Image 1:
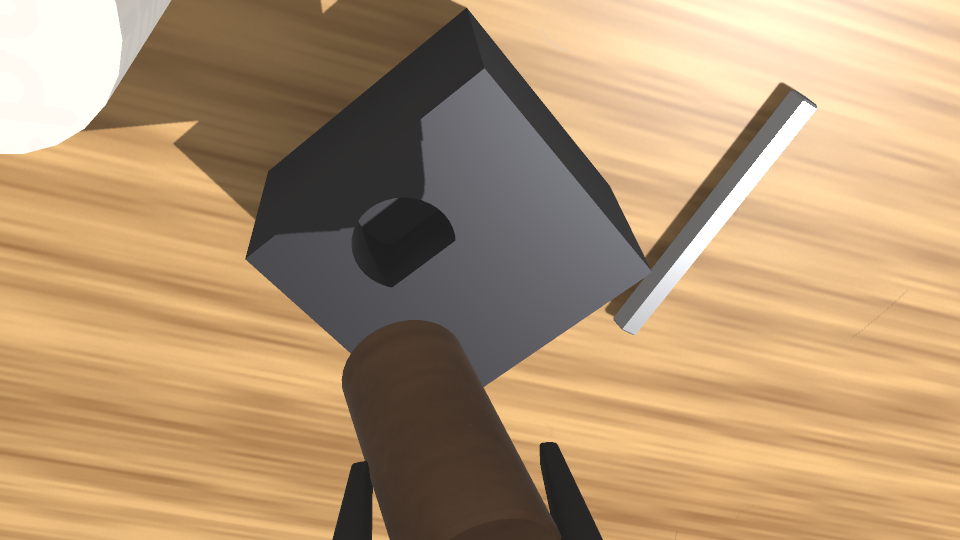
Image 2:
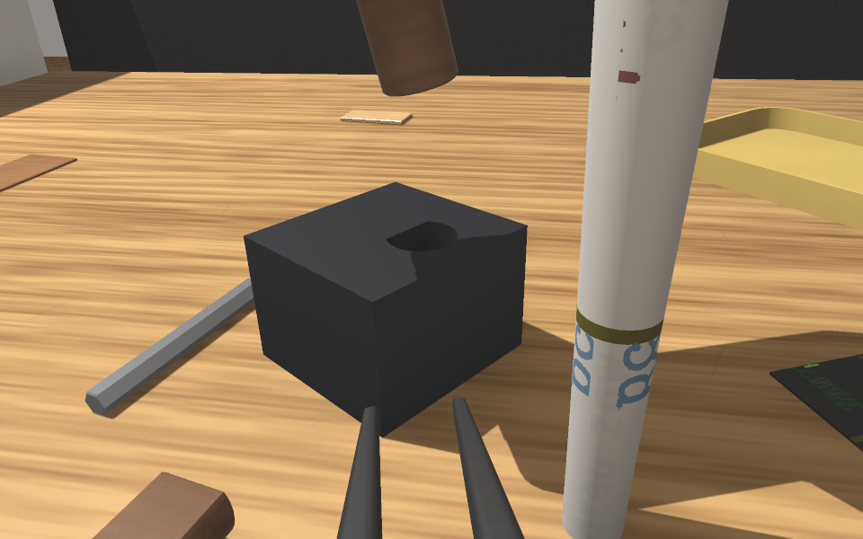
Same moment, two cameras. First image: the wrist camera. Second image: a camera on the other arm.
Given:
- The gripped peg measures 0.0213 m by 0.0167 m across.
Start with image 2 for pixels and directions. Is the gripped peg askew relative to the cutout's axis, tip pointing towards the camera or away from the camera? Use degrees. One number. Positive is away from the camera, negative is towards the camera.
+1
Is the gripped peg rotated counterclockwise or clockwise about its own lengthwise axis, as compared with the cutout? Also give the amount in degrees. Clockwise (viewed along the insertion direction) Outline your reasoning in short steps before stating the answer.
Across its tip, its midline runs from [386, 94] to [455, 73]
Matched to the cutout, that would run from [395, 96] to [444, 71]
So it's rolled about 35° clockwise
So: clockwise, 35 deg
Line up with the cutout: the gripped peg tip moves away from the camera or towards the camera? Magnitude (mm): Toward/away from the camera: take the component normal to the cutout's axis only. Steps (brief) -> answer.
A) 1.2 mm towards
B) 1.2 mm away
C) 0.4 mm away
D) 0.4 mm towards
Image 2: tip at [420, 83], cutout at [422, 235]
Image 1: tip at [403, 370], cutout at [403, 244]
Let g be the gap along the axis, d the offset away from image 2's camera, and s the offset to the right in image 2
s ≈ 0.9 mm
In image 2 it looks 41.2 mm out along the axis: 0.91 g + 0.41 d = 41.2
In image 1 it looks 21.3 mm out along the axis: 0.49 g + 0.87 d - 0.09 s = 21.3
Solving: g = 45.8 mm, d = -1.2 mm
So: B
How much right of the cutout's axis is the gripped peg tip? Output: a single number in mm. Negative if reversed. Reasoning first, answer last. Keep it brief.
Tip at [420, 83], cutout at [422, 235]
Gap along the axis ≈ 45.7 mm
Pushed straight in, it lands at [425, 236]
Its miss has a component of 3.1 px right
Scale that way ≈ 3.28 px/mm
Offset = 3.1 / 3.28 = 0.9 mm
So: +0.9
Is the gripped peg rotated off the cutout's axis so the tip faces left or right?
right
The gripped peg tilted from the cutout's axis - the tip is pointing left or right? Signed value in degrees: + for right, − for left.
+13
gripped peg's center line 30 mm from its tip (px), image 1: [454, 493]
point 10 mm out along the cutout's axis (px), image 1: [404, 268]
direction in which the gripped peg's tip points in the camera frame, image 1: [-0.31, -0.50, 0.81]
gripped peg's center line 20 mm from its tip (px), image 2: [401, 7]
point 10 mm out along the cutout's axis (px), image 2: [421, 205]
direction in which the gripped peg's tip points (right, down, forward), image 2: [0.25, 0.85, 0.47]
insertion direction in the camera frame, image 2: [0.02, 0.89, 0.46]
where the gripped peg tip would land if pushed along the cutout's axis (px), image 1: [399, 240]
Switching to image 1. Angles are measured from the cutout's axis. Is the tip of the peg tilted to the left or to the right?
The tip is tilted to the left.
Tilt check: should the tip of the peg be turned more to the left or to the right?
right
